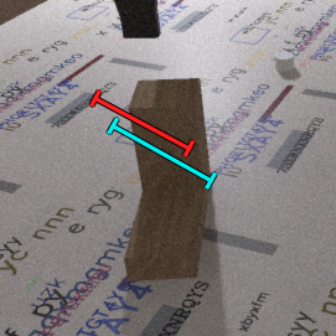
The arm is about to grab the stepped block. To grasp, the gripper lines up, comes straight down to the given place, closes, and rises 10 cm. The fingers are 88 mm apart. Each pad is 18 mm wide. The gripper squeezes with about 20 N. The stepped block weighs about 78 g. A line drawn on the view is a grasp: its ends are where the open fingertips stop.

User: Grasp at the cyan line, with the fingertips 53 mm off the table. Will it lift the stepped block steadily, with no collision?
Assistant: No
